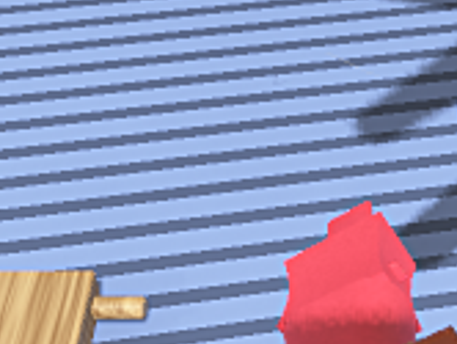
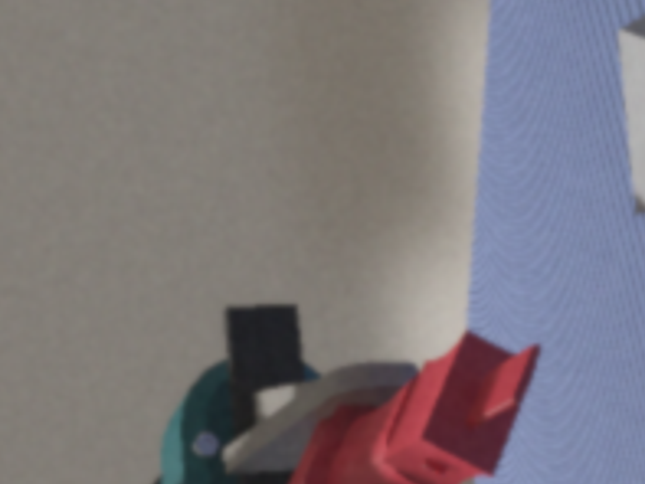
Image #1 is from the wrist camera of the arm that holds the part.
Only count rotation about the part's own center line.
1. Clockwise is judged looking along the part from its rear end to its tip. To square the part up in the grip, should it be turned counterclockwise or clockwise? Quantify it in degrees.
Clockwise, 31 degrees
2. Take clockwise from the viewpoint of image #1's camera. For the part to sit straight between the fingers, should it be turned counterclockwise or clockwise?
Clockwise
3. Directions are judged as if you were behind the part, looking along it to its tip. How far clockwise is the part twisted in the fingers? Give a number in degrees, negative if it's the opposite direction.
-31
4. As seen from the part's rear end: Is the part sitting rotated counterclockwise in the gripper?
Yes
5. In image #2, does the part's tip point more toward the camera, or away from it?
Toward
